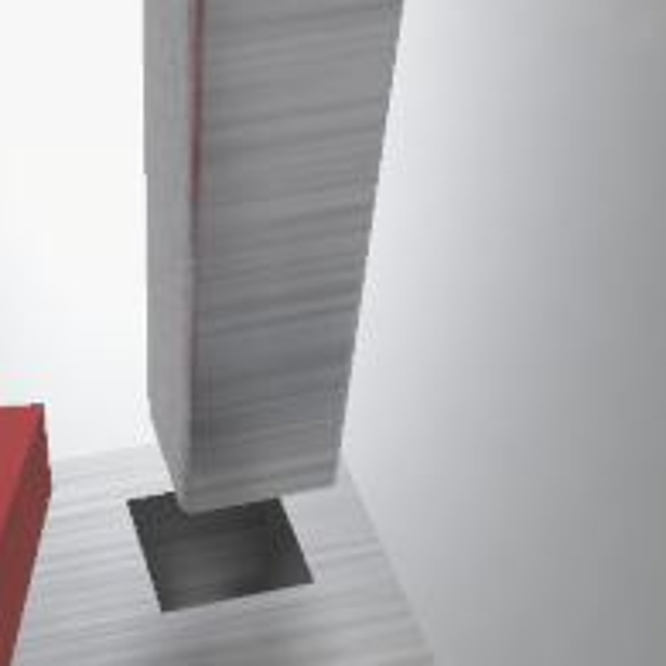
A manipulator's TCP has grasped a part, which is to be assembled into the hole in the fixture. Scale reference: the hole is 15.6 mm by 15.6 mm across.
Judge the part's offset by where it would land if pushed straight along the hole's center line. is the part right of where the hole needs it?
yes
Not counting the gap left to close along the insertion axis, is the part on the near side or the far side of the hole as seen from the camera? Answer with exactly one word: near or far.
far
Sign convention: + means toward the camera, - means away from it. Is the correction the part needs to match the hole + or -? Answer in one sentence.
The correction is +.
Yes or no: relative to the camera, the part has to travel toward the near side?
Yes
